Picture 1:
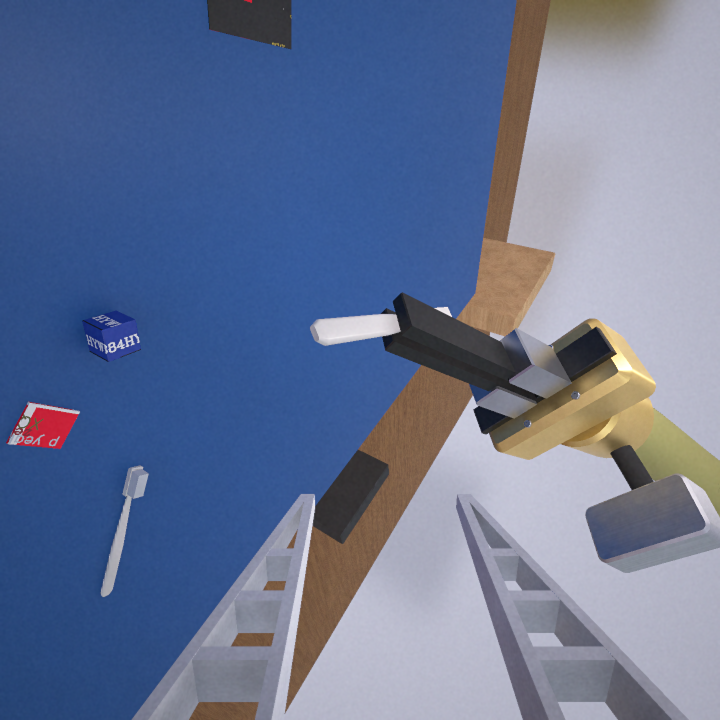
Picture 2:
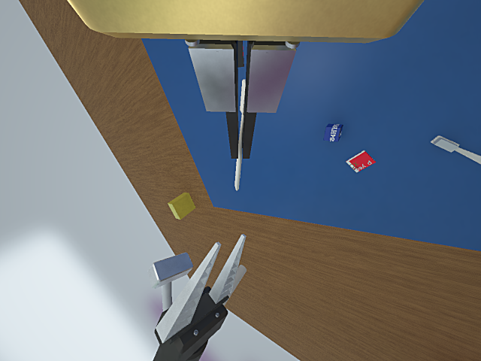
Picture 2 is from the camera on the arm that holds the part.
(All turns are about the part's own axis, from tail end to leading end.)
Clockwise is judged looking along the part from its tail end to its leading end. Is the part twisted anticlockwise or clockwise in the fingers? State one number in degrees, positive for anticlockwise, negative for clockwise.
13

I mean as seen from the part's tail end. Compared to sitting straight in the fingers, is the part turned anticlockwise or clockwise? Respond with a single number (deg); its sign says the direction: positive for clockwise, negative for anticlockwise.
-13
